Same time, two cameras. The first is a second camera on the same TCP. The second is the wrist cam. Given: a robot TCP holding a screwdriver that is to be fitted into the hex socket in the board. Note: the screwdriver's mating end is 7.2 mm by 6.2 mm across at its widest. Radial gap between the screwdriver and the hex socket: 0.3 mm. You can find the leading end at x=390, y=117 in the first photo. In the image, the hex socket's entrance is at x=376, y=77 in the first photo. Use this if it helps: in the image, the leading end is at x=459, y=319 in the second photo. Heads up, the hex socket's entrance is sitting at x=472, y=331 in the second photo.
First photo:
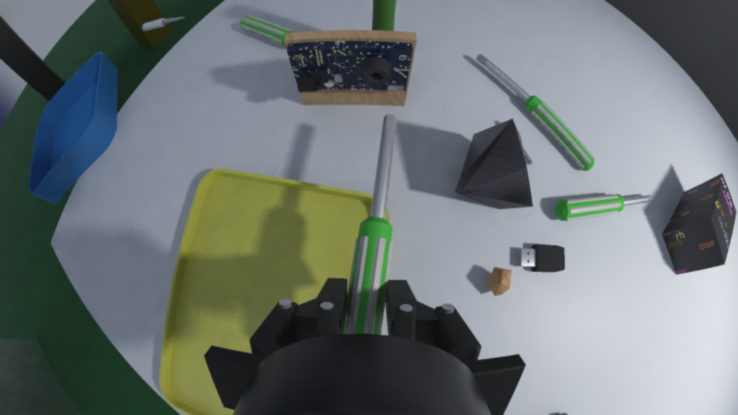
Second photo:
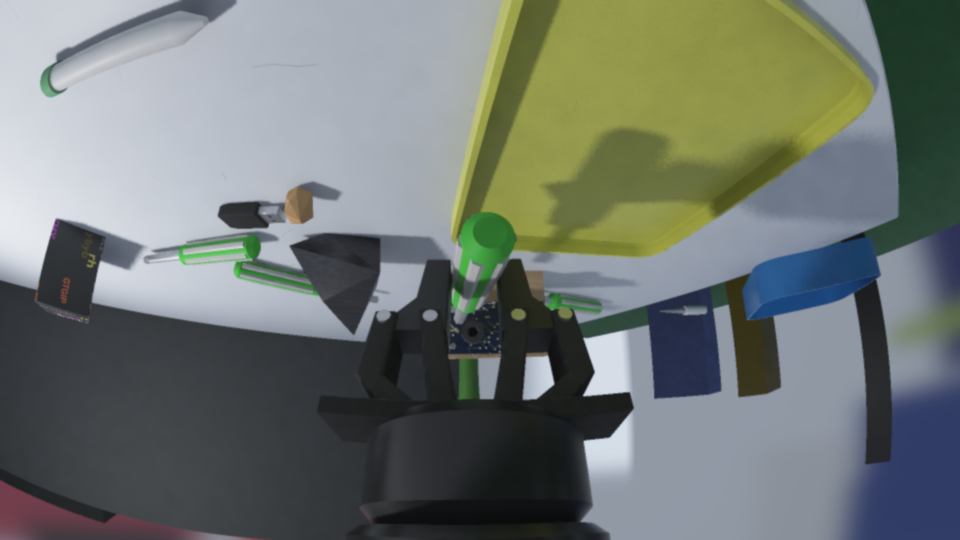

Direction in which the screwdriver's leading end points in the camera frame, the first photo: [0.13, -0.95, 0.29]
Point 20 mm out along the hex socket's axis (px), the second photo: x=472, y=326

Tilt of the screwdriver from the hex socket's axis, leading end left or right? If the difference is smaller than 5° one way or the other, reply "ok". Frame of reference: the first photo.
Right

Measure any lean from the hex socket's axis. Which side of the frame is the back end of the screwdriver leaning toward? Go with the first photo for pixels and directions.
Left
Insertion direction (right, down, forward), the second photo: [-0.01, 0.31, 0.95]

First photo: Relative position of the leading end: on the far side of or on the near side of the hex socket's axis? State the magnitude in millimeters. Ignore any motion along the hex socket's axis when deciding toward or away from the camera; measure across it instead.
4 mm to the far side

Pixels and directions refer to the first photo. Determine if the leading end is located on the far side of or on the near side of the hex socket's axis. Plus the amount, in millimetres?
4 mm to the far side
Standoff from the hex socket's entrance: 26 mm
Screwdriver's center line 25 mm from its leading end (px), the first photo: x=385, y=156
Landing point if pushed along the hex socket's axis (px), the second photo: x=461, y=325

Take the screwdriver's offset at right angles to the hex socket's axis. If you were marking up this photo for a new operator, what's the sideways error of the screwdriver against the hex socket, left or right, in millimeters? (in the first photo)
Right, 8 mm

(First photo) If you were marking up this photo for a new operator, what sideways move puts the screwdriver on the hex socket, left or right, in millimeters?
Left, 8 mm
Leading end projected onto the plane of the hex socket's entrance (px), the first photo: x=389, y=82
